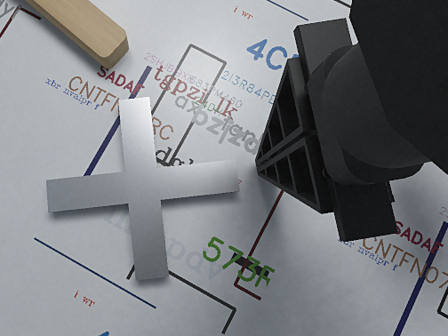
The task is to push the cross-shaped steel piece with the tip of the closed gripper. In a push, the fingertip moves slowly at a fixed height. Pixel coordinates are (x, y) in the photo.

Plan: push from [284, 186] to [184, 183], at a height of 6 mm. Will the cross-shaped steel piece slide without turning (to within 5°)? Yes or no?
Yes
